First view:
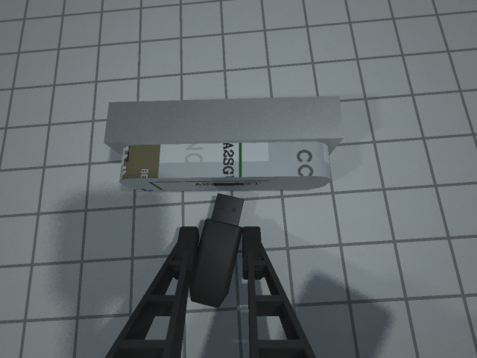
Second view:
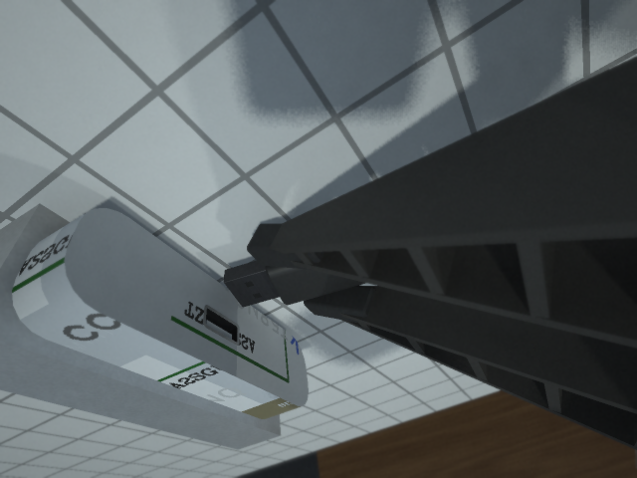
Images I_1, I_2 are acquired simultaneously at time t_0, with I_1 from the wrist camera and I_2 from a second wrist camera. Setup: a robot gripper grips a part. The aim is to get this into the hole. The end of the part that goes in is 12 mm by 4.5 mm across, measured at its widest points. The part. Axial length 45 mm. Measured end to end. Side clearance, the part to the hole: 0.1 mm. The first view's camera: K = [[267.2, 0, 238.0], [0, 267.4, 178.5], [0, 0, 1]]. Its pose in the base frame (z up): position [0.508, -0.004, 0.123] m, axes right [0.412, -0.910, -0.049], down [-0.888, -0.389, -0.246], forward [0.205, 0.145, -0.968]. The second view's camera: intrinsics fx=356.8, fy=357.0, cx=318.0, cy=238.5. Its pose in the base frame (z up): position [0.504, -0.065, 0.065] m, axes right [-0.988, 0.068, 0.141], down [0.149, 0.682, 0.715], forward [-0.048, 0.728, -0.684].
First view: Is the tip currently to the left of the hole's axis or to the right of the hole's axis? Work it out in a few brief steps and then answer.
Tip at (231, 196), hole at (228, 184)
Gap along the axis ≈ 3.5 mm
Pushed straight in, it lands at (231, 189)
Its miss has a component of 2.5 px to the right
Scale that way ≈ 2.32 px/mm
Offset = 2.5 / 2.32 = 1.1 mm
So: Right
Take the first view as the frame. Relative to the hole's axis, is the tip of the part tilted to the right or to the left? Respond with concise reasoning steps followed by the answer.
Tip at (231, 196)
30 mm back along its center line: (214, 265)
If it were straight, that would be at (230, 267)
The difference has a component of 16.3 px to the left
At about 2.39 px/mm, that's 16.3 / 2.39 = 6.8 mm
Its tail end leans asin(6.8 / 30) = 13° that way, so its tip points to the right
So: Right
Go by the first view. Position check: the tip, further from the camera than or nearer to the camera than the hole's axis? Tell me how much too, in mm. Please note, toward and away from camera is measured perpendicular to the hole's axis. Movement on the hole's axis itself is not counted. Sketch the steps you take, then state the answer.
The first view: tip at (231, 196), hole at (228, 184)
The second view: tip at (233, 289), hole at (222, 325)
Let g be the gap along the axis, d the offset away from the first view's camera, and s the offset to the right in the first view
s ≈ 1.1 mm
In the first view it looks 5.6 mm out along the axis: 0.97 g + 0.23 d = 5.6
In the second view it looks -7.8 mm across the axis (down is positive): -0.73 d - 0.68 s = -7.8
Solving: g = 3.5 mm, d = 9.7 mm
So: Further, 9.7 mm
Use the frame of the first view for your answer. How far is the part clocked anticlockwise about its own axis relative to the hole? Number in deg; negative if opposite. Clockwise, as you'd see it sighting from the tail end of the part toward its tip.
-3
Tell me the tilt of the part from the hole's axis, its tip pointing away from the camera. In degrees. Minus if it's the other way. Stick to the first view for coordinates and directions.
-1
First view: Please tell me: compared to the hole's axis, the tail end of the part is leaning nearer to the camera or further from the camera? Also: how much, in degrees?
Further, 1°
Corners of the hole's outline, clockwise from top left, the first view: (213, 183), (243, 182), (243, 185), (214, 185)
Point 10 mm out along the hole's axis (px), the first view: (228, 208)
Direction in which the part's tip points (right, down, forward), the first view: [0.23, -0.95, 0.23]
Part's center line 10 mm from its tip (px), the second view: (268, 279)
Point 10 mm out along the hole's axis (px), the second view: (254, 311)
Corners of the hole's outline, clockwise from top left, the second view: (206, 307), (237, 326), (237, 342), (205, 324)
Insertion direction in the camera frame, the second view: [-0.87, 0.42, 0.26]
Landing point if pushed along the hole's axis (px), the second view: (223, 294)
